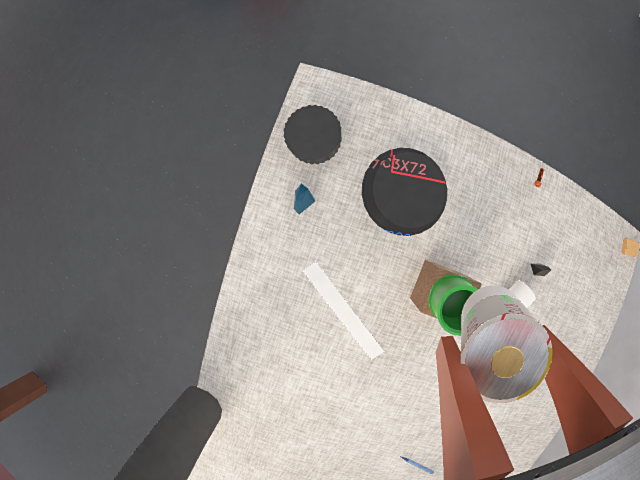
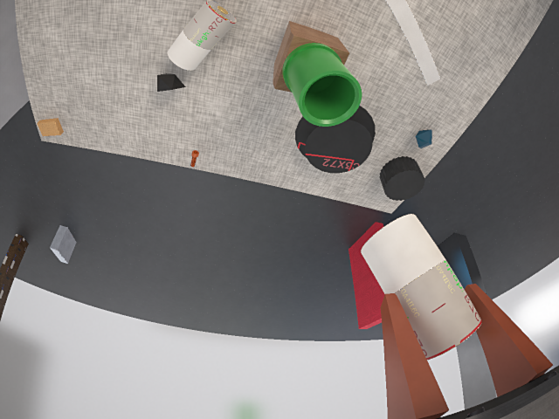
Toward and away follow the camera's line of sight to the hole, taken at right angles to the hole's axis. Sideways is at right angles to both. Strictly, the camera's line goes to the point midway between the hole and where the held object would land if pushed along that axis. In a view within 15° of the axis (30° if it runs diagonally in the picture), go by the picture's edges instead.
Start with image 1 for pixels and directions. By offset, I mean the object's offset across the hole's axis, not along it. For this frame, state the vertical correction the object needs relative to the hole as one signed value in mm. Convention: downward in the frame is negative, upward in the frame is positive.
-20 mm
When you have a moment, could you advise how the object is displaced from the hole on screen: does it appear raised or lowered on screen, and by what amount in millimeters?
Raised, 20 mm
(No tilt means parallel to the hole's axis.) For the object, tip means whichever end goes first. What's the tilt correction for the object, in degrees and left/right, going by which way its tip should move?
13° left
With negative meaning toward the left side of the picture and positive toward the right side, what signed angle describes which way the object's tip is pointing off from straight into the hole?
+13°
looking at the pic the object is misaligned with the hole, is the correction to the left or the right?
to the right
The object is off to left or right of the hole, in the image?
Left
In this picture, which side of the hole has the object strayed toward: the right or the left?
It has strayed toward the left.
